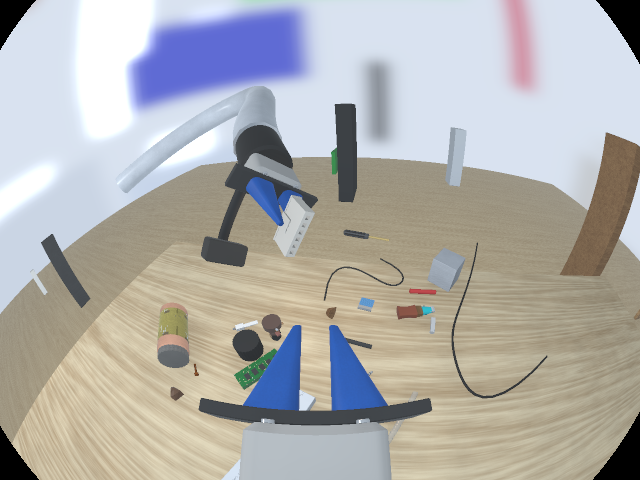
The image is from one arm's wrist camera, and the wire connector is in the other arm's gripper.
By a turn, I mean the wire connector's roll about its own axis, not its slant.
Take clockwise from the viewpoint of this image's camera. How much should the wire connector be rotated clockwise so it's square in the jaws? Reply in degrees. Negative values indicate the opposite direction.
9
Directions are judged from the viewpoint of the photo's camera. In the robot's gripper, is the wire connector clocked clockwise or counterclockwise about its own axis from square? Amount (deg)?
counterclockwise, 9 deg
